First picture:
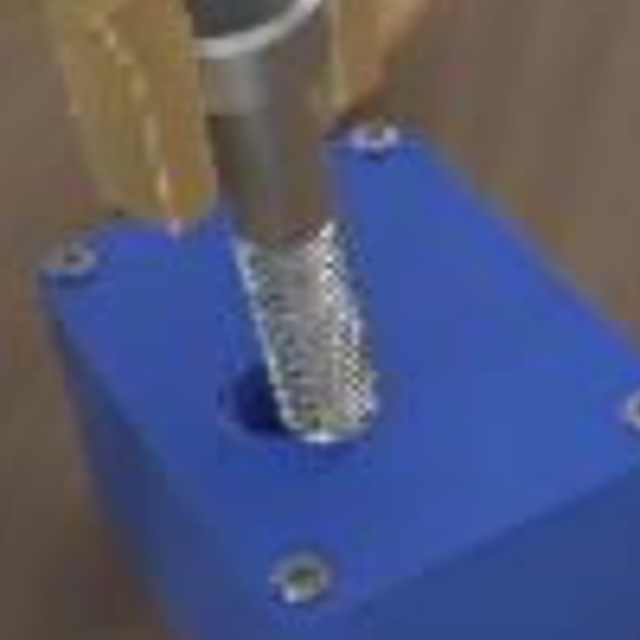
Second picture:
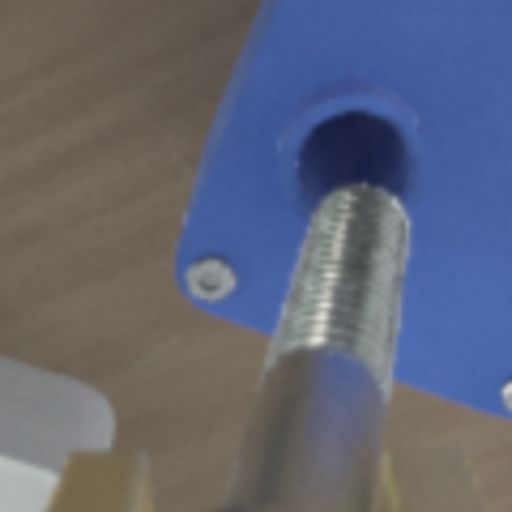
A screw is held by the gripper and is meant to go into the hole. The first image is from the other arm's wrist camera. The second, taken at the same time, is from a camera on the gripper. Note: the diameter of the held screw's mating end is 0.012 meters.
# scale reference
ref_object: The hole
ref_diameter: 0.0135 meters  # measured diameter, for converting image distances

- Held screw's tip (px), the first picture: x=330, y=405
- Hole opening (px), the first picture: x=280, y=392
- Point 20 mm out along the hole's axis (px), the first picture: x=259, y=265
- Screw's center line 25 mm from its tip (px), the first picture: x=295, y=268
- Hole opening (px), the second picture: x=354, y=167
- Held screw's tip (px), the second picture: x=360, y=226
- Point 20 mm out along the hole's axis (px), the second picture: x=365, y=237
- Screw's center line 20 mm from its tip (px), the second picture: x=341, y=315
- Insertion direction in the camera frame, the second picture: [0.04, -0.47, 0.88]
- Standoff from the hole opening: 1.0 mm
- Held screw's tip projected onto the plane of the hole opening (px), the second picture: x=360, y=223
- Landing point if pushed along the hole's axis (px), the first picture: x=331, y=411
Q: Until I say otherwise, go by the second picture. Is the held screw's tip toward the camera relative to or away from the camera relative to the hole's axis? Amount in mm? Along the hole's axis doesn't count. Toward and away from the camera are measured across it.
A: 7.3 mm away
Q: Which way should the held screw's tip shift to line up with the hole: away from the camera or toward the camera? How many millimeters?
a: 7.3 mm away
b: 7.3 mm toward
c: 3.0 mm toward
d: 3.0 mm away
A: b
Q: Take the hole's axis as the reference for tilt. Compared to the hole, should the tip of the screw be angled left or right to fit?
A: Left.
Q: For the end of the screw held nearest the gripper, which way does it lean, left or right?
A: left
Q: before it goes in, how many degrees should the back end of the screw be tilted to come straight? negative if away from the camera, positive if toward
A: +2°
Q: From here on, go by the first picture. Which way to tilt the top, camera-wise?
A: Away from the camera.
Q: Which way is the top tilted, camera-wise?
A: Toward the camera.
